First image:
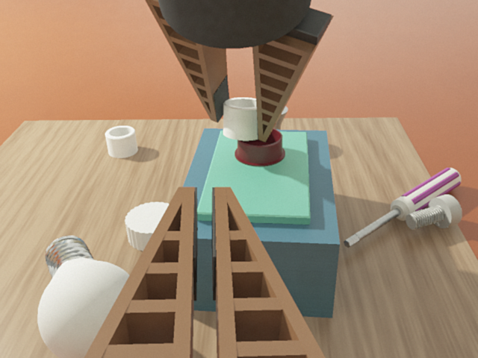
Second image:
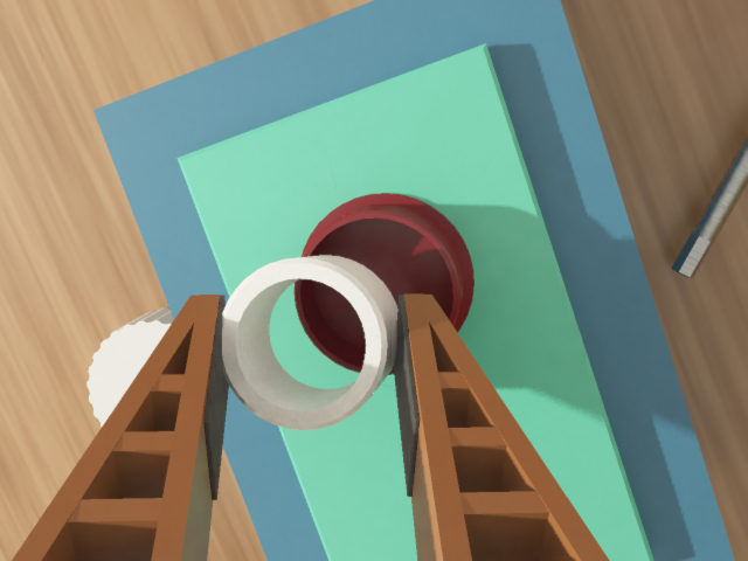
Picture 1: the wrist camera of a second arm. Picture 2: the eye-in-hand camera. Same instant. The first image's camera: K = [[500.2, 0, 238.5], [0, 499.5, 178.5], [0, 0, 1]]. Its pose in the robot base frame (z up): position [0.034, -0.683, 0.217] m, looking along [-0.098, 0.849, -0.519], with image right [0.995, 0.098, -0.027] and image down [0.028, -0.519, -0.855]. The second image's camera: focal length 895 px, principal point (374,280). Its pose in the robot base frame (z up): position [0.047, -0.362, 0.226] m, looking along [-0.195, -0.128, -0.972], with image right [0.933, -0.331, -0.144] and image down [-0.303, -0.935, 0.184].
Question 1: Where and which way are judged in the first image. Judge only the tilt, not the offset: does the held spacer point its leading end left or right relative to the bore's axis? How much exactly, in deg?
left, 3.2 deg
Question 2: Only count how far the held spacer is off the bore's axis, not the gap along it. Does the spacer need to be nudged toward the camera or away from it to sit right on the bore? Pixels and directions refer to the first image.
Away from it
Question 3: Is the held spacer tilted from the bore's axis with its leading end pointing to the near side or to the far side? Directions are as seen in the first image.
near side
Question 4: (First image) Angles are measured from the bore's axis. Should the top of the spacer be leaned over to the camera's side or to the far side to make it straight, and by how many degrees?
To the camera's side, 7.2 degrees.
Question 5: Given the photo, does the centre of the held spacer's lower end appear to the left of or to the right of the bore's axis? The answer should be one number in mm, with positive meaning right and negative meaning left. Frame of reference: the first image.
-10
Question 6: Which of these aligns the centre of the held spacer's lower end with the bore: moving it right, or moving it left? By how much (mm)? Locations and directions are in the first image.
right, 10 mm
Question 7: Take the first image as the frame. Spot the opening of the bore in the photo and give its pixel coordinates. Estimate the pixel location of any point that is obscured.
(259,136)
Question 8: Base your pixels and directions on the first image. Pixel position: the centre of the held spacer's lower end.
(243,133)
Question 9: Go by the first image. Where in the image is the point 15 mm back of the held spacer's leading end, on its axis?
(244,111)
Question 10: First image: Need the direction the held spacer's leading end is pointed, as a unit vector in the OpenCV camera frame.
[-0.03, 0.91, 0.41]
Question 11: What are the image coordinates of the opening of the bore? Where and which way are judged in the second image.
(375,295)
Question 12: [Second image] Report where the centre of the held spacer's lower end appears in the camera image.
(325,331)
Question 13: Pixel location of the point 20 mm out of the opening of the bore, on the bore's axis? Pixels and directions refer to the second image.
(358,320)
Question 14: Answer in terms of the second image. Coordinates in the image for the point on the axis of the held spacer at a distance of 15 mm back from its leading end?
(307,340)
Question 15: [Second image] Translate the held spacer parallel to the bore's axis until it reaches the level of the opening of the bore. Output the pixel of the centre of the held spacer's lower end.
(329,327)
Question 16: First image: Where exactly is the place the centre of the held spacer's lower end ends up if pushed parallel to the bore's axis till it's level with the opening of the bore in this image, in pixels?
(244,137)
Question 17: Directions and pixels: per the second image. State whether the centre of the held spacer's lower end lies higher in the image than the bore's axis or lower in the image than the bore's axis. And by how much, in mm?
lower, 6 mm
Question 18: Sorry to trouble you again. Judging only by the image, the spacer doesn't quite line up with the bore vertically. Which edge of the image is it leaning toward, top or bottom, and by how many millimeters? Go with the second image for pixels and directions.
Bottom, 6 mm
